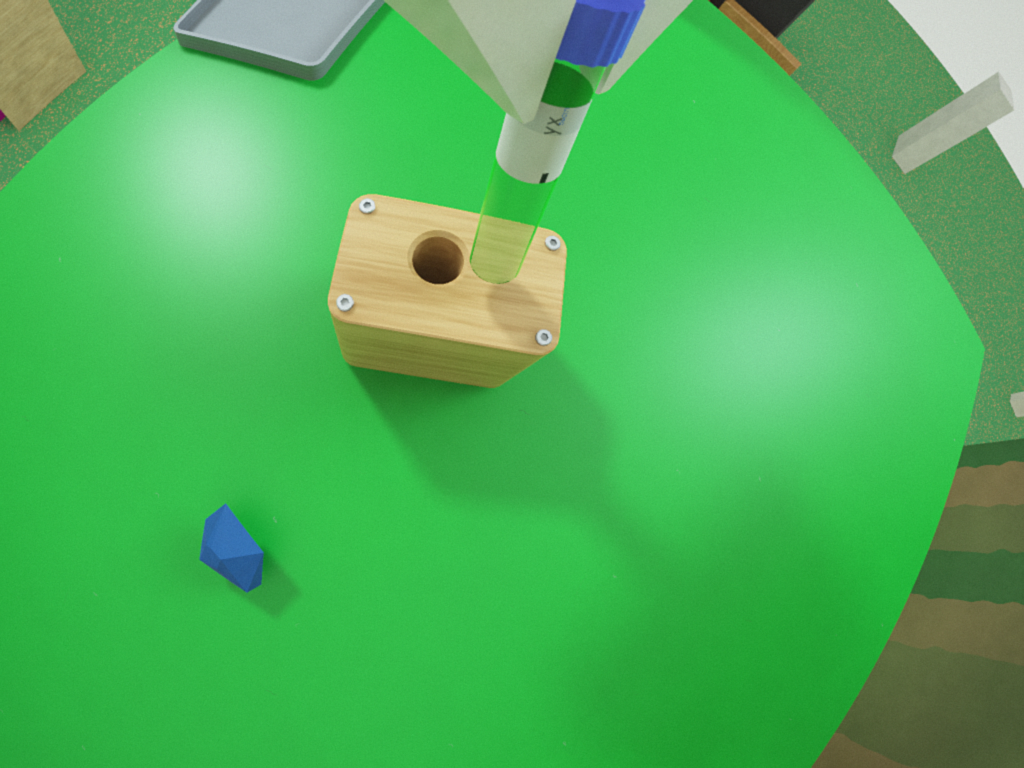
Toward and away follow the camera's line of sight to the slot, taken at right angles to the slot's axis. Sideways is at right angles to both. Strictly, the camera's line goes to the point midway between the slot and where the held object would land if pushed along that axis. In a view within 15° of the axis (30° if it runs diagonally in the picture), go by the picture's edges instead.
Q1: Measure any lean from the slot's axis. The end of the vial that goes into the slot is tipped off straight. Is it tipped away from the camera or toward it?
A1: toward

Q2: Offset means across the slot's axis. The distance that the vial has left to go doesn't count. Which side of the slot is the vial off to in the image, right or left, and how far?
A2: Right, 15.9 mm

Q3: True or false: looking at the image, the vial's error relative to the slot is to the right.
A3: True

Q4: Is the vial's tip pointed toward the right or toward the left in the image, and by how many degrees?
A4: Toward the right, 6.3°

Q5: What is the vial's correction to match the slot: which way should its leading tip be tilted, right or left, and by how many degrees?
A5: Left, 6.3 degrees

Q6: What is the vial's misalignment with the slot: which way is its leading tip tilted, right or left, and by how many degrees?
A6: Right, 6.3 degrees
